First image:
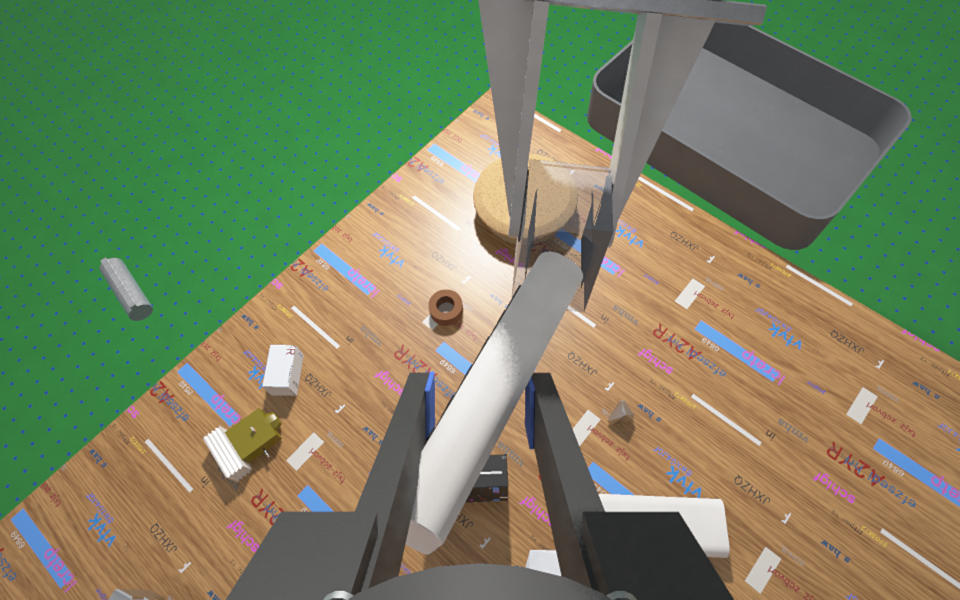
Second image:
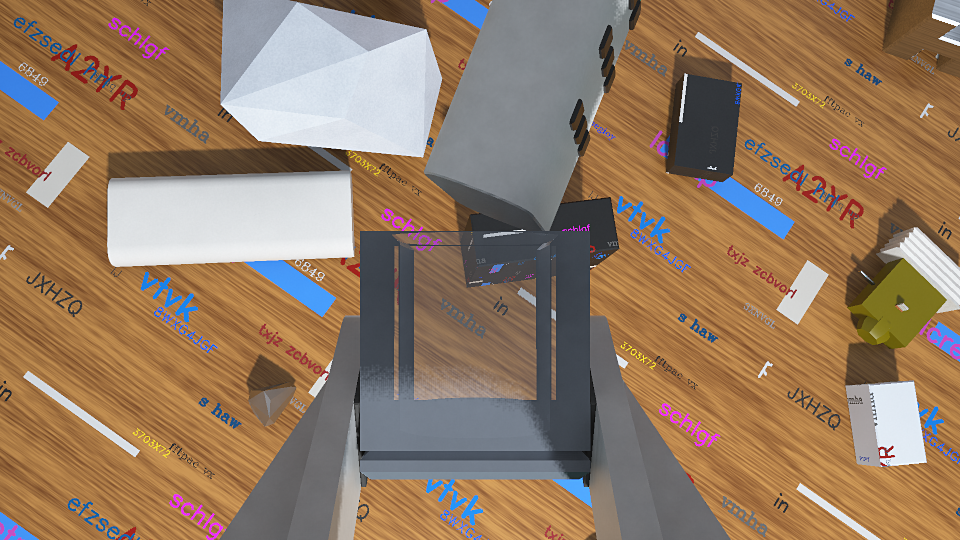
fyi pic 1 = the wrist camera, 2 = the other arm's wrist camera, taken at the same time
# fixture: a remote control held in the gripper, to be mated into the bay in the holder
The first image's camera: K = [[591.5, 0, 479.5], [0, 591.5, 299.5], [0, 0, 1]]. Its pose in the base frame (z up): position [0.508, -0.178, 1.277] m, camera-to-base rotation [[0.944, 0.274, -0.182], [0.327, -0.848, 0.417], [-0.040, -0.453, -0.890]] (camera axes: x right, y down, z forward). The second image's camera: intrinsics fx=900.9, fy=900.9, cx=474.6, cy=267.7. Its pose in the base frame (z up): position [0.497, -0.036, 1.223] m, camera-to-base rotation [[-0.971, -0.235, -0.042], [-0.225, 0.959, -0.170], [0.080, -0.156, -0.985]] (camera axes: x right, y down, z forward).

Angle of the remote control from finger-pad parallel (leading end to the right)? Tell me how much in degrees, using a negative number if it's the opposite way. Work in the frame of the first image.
27

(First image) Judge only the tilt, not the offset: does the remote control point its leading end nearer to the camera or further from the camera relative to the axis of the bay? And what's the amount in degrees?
further, 3°

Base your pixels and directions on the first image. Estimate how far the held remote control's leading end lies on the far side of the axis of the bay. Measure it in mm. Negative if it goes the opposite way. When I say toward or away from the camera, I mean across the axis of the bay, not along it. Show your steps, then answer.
The first image: leading end at [549, 284], bay at [557, 271]
The second image: leading end at [489, 207], bay at [475, 239]
Let g be the gap along the axis, d the offset away from the first image's camera, and s the offset to the right in the first image
s ≈ -2.6 mm
In the first image it looks 5.0 mm out along the axis: 0.79 g + 0.62 d = 5.0
In the second image it looks 5.3 mm out along the axis: 1.0 g - 0.05 d + 0.01 s = 5.3
Solving: g = 5.4 mm, d = 1.2 mm
Answer: 1.2

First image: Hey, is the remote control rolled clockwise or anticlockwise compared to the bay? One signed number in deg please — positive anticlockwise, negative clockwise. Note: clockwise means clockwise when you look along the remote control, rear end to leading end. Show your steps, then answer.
Across its leading end, its midline runs from [529, 272] to [570, 296]
Matched to the bay, that would run from [528, 275] to [571, 294]
So it's rolled about 11° clockwise
Answer: -11

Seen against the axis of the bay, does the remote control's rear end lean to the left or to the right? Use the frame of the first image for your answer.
left

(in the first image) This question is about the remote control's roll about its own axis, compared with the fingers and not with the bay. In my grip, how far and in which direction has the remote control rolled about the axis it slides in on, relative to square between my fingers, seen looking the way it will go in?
14° clockwise

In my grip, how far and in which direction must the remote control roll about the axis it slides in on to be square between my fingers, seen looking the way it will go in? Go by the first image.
14° counterclockwise

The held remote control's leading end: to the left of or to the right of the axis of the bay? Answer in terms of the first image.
left

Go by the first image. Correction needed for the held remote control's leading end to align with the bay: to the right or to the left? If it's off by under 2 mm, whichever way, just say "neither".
right
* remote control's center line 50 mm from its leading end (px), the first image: [490, 389]
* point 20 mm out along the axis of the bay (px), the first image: [556, 314]
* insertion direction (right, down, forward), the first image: [0.10, -0.82, 0.57]
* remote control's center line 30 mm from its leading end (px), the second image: [557, 38]
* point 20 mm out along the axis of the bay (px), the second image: [475, 116]
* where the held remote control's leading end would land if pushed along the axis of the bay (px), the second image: [489, 240]
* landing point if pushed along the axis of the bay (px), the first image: [550, 273]

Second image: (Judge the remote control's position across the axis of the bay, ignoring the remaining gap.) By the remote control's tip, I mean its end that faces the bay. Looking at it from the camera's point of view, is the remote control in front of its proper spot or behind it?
behind

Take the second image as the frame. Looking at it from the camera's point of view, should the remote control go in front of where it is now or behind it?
front
